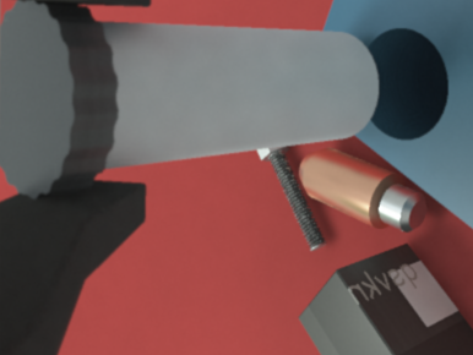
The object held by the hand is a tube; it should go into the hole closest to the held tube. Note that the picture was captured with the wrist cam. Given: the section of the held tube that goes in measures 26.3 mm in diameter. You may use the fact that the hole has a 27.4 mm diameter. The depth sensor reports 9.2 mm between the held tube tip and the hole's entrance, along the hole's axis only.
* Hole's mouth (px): (400, 84)
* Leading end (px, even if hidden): (338, 85)
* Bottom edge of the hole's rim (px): (406, 140)
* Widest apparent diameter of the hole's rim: 112 px
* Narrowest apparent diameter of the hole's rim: 90 px
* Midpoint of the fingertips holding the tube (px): (101, 93)
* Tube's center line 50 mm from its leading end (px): (169, 92)
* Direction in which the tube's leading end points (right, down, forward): [0.69, -0.01, 0.72]
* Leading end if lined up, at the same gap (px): (376, 86)
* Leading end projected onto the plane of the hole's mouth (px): (363, 82)

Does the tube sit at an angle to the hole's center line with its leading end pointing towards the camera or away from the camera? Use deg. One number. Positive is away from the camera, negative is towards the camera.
2.1

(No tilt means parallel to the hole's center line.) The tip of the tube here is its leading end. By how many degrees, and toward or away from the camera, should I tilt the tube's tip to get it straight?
2.1 degrees, toward the camera.

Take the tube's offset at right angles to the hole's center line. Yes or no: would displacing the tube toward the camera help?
Yes

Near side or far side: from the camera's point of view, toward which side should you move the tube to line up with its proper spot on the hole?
Near side

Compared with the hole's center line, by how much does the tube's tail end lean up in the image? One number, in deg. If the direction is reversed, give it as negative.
2.1

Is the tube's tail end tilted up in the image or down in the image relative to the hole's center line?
Up
